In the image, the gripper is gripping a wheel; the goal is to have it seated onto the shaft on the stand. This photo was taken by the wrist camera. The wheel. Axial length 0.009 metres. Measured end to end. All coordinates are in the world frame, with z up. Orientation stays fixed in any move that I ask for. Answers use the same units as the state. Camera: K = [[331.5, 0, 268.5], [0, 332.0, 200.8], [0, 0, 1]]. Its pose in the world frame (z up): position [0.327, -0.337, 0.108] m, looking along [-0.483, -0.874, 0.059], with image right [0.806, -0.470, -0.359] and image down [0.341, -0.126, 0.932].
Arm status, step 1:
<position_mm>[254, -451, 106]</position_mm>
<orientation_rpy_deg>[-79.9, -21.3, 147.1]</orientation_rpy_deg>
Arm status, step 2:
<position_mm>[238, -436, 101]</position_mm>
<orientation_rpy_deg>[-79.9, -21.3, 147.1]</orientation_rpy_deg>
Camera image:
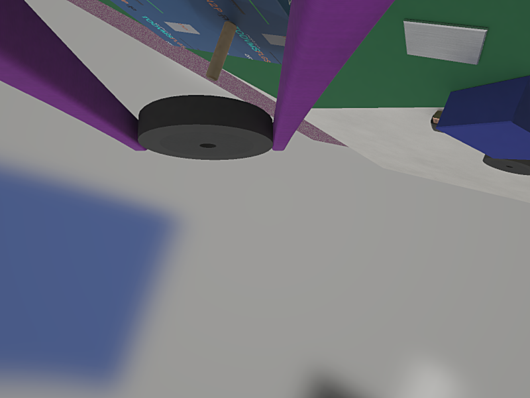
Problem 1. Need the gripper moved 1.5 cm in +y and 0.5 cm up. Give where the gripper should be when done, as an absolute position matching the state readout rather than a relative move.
[238, -421, 106]
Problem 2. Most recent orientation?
[-79.9, -21.3, 147.1]
